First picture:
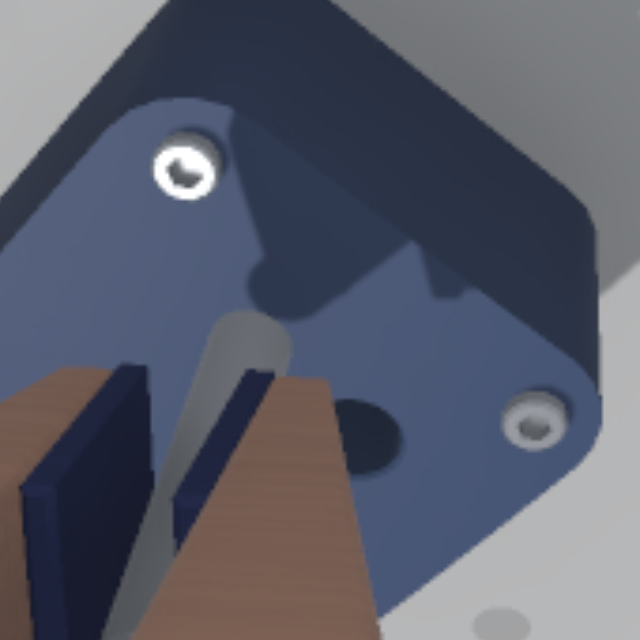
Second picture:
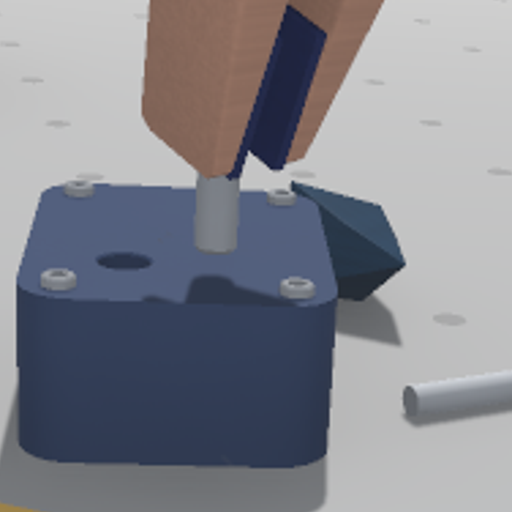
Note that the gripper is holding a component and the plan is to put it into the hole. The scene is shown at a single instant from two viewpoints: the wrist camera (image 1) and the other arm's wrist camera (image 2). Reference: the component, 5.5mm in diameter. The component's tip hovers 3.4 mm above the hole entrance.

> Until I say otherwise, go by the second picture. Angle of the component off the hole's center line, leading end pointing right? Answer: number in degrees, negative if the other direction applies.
-0.4
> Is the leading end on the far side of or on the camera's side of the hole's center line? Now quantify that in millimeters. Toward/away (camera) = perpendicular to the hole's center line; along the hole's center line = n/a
5 mm to the camera's side
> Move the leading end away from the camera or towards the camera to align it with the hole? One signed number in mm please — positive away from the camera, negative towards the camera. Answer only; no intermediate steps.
5
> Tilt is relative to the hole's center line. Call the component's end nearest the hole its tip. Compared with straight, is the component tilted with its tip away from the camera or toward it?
It's tilted with its tip toward the camera.
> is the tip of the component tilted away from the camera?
no
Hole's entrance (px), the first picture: (352, 440)
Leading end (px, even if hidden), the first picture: (253, 336)
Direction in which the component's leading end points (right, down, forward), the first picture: [0.11, -0.46, 0.88]
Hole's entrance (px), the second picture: (124, 260)
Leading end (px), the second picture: (215, 251)
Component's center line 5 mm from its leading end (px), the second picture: (216, 213)
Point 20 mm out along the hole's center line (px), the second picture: (126, 112)
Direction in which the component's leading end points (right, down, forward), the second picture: [-0.07, 0.94, 0.33]
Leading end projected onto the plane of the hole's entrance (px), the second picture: (214, 275)
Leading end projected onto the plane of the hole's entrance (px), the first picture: (261, 308)
